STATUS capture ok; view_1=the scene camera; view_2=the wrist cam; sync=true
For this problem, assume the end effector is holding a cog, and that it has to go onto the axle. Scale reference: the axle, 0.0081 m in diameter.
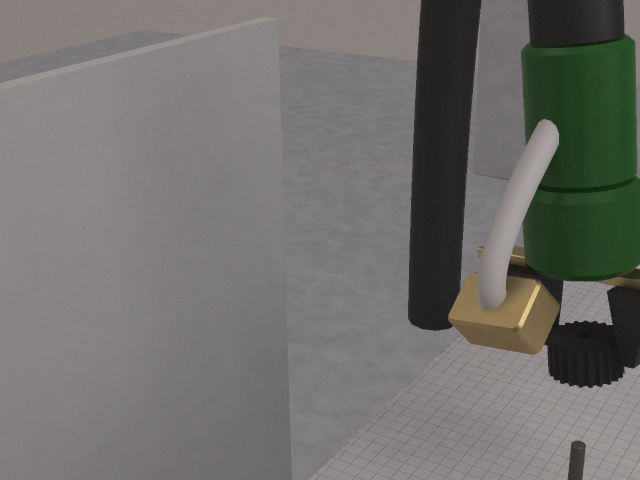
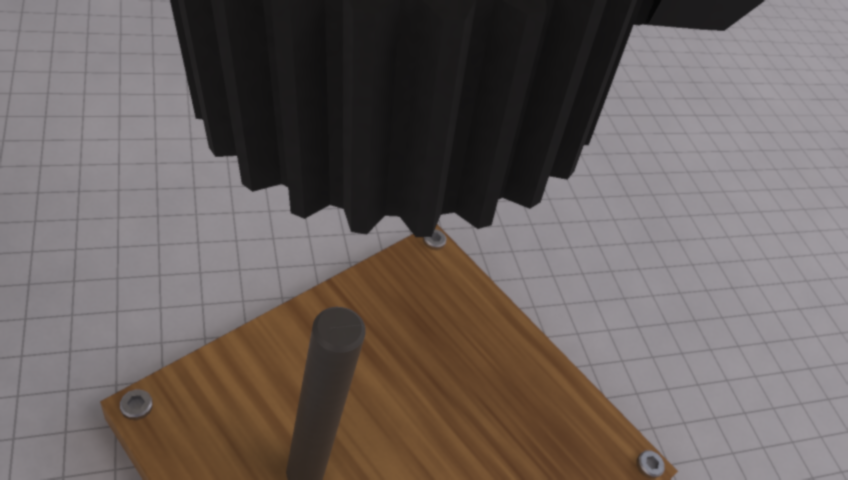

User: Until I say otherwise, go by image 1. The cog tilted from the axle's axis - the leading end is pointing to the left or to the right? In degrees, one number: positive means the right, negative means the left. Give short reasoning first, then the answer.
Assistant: Leading end at (586, 371)
20 mm back along its center line: (585, 337)
If it were straight, that would be at (589, 338)
The difference has a component of 4.7 px to the left
At about 1.94 px/mm, that's 4.7 / 1.94 = 2.4 mm
Its top leans asin(2.4 / 20) = 7° that way, so its leading end points to the right
Final answer: 7

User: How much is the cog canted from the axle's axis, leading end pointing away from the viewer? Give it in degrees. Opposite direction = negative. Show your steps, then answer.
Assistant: If it were straight, the cog would be seen about 61° from end-on
It's seen about 64° from end-on
Its top leans 64 - 61 = 3° away from the viewer, so its leading end points toward the viewer
Final answer: -3
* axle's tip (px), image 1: (578, 443)
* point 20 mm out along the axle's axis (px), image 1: (581, 413)
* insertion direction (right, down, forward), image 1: [0.01, 0.93, 0.38]
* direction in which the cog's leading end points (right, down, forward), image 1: [0.11, 0.95, 0.30]
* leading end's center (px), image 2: (397, 82)
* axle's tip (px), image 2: (339, 326)
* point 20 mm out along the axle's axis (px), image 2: (359, 245)
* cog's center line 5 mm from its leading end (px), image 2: (401, 40)
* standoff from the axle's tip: 46.8 mm
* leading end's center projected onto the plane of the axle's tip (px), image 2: (339, 326)
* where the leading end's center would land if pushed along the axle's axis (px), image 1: (578, 443)

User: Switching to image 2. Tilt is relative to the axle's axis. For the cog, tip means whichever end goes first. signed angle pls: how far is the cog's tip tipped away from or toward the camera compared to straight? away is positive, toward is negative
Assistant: +2°
